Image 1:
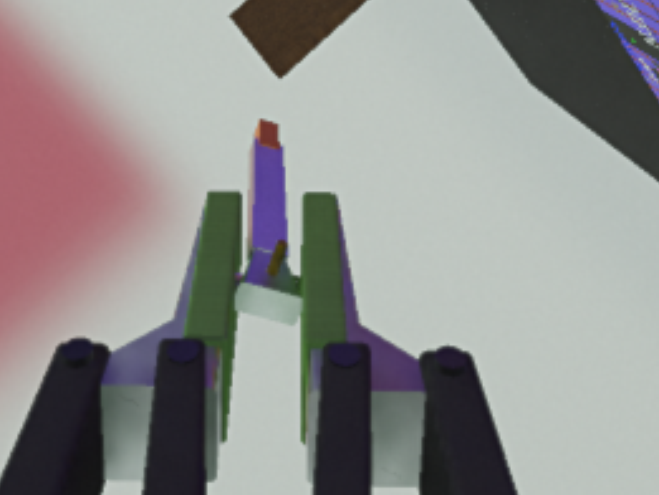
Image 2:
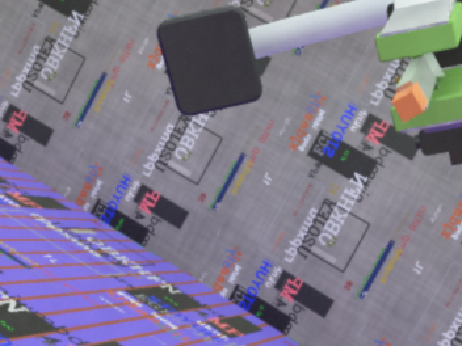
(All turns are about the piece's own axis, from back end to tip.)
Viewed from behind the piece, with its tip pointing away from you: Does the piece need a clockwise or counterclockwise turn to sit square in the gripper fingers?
counterclockwise
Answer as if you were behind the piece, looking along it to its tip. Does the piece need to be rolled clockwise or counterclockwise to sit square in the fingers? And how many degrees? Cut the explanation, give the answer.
counterclockwise, 17.4°
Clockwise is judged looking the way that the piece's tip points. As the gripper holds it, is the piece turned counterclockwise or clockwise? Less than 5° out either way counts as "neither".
clockwise
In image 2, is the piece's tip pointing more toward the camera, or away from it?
toward
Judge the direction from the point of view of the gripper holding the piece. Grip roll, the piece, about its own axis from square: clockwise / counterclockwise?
clockwise
